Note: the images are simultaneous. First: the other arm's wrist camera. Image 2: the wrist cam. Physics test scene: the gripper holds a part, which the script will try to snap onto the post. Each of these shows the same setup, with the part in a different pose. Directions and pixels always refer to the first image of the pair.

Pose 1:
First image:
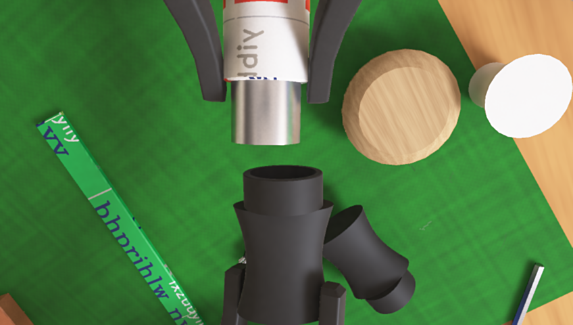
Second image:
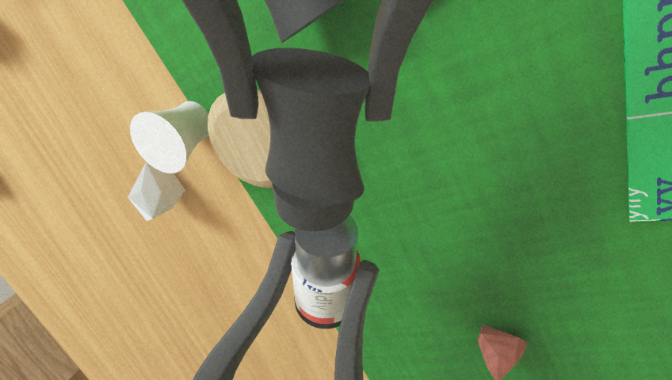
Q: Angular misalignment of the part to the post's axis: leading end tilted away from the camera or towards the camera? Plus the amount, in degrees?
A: 1° towards
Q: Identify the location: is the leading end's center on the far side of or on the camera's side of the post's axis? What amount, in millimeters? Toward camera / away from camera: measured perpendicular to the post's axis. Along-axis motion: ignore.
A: 2.6 mm to the far side

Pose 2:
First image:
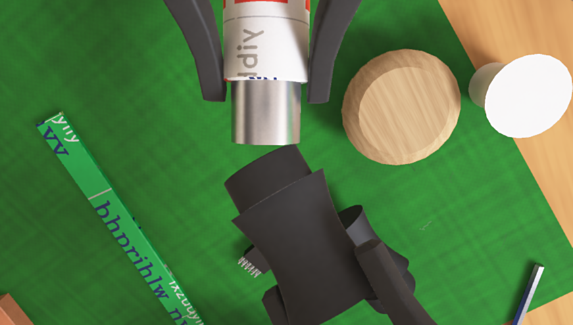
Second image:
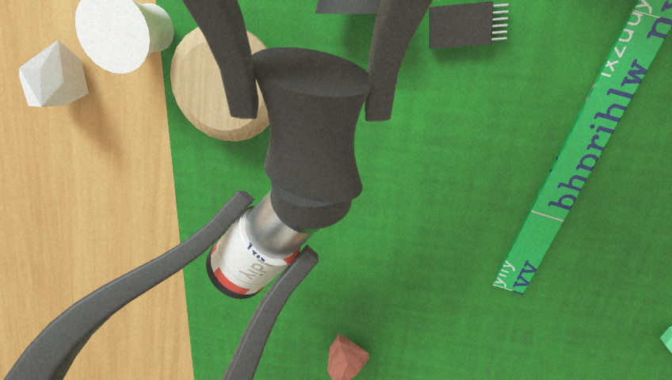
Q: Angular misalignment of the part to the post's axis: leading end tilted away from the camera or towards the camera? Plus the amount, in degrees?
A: 18° away
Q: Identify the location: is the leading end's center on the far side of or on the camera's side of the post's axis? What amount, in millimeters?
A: 0.4 mm to the camera's side

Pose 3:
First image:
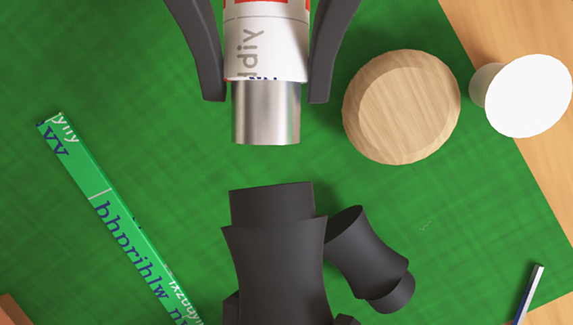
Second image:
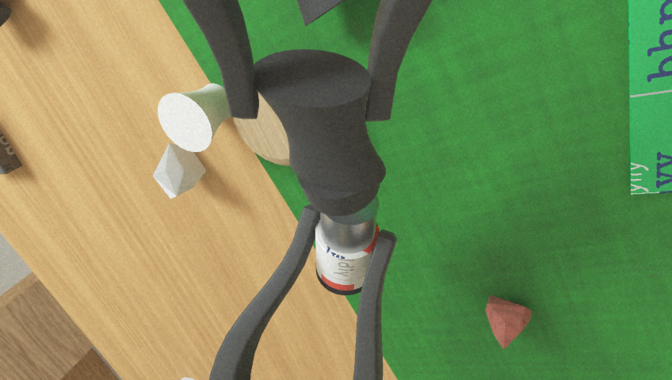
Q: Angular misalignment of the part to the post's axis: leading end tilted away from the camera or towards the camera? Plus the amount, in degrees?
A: 13° away
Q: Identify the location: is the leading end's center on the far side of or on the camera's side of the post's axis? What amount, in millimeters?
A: 4.4 mm to the camera's side
